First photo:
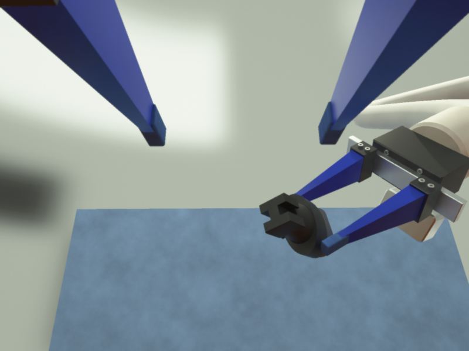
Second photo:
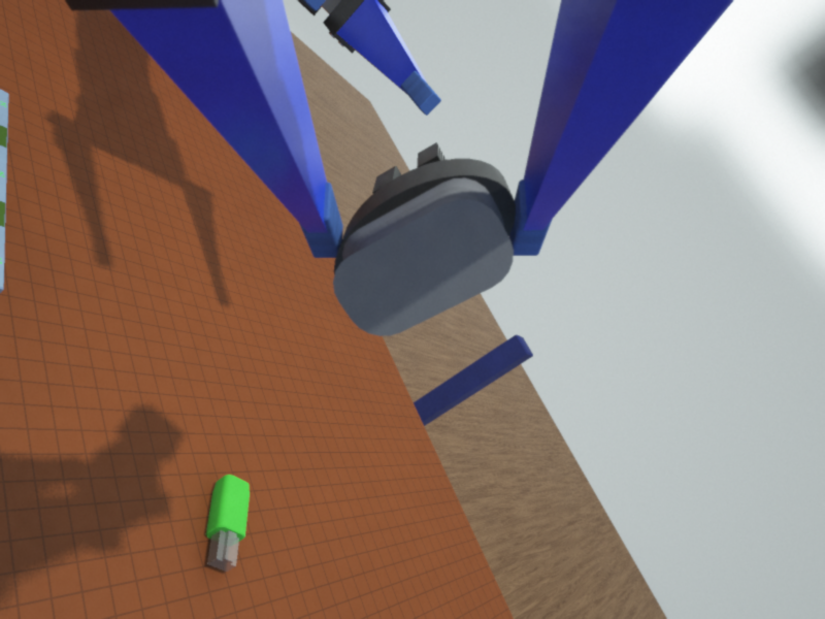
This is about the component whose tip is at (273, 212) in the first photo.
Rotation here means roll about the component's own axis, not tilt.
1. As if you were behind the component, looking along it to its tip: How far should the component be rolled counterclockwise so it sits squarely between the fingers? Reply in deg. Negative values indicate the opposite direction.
-29
